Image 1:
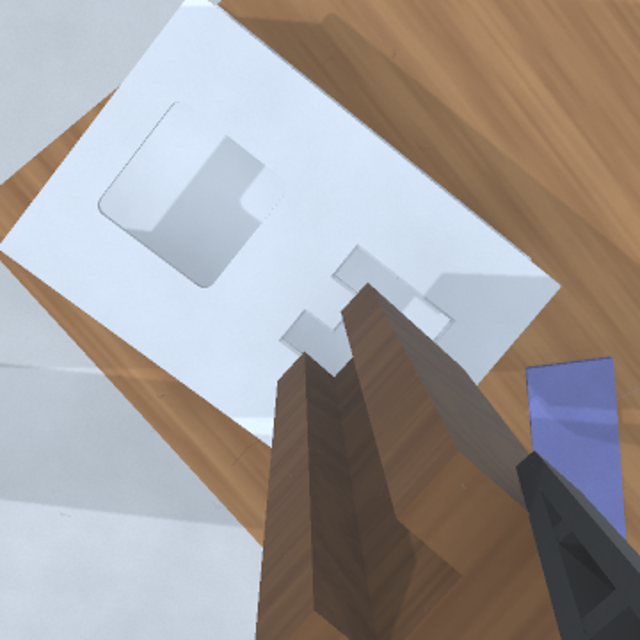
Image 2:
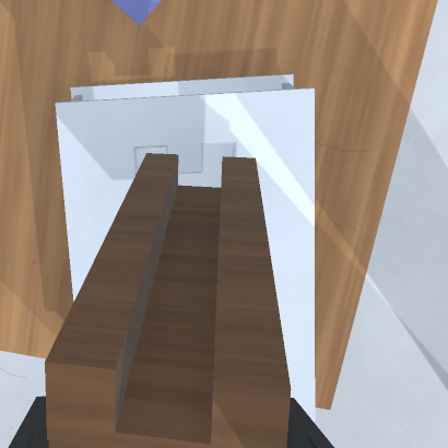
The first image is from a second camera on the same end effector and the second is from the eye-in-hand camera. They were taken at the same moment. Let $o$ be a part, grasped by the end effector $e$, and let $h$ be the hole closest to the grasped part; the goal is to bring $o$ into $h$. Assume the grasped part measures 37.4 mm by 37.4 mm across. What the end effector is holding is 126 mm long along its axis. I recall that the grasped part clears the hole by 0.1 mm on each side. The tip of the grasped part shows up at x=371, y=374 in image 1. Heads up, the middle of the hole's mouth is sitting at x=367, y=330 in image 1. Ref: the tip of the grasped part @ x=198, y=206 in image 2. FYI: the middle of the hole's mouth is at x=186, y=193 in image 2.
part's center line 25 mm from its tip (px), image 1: x=380, y=402
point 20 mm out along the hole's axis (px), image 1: x=369, y=351
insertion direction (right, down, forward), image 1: [-0.04, -0.16, 0.99]
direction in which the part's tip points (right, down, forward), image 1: [-0.10, -0.08, 0.99]
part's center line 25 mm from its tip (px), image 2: x=194, y=233
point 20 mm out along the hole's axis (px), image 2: x=188, y=210
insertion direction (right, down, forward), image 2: [0.09, -0.22, 0.97]
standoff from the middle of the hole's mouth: 25.6 mm
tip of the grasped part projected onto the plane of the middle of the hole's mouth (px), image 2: x=195, y=184
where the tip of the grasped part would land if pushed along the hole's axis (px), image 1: x=368, y=345
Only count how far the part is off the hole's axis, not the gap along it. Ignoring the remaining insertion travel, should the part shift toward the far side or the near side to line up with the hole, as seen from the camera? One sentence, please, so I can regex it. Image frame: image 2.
It should shift toward the far side.
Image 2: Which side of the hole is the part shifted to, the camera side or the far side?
The camera side, 3.1 mm.
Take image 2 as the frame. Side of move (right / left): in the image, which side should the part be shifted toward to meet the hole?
Left
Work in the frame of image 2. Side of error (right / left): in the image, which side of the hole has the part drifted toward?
Right
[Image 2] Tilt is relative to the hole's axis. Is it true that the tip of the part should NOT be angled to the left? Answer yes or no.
no
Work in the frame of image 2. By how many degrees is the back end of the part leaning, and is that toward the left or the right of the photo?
6°, toward the left.
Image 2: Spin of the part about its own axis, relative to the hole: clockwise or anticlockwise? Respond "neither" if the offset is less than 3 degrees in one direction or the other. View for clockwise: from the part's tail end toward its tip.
clockwise
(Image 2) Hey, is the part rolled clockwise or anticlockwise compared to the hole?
clockwise
